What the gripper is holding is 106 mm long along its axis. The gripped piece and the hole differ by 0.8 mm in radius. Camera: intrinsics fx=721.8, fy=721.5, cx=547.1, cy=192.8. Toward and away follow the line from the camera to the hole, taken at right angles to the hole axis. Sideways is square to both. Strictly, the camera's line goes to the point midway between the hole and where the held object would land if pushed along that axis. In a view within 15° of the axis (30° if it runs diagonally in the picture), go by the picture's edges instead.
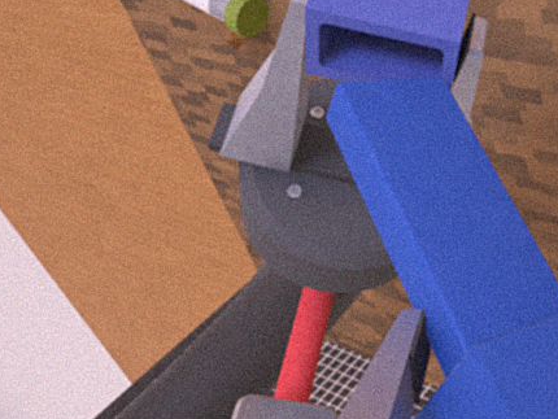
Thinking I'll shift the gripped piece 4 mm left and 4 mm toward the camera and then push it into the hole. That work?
Not yet. Tilt the gripped piece's rear end 33° left, pivoting on its tip. Roll it 12° counterclockwise, as seen from its rear end. Then make that move, and slide it straight in.
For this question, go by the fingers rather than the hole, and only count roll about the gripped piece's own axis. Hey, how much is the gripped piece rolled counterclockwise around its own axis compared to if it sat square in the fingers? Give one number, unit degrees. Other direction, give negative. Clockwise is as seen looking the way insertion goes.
-29
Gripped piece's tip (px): [386, 97]
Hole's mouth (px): [380, 58]
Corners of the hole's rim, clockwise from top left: [318, 21], [444, 50], [437, 92], [318, 66]
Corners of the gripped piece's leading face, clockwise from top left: [337, 82], [444, 76], [428, 110], [324, 120]
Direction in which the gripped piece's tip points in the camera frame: [-0.47, -0.79, 0.39]
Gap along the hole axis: 8 mm
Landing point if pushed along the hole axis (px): [392, 75]
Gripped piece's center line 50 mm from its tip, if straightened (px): [339, 265]
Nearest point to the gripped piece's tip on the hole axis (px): [374, 80]
